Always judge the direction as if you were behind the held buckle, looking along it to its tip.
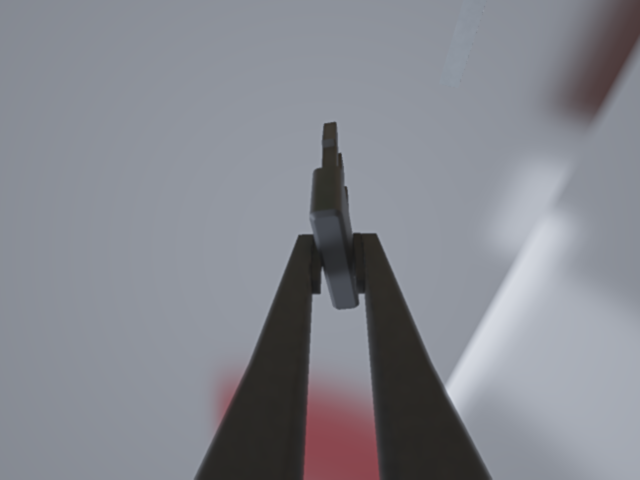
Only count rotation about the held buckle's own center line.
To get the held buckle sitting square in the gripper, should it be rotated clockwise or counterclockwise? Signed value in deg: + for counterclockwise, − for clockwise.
-8
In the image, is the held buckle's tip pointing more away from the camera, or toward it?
away
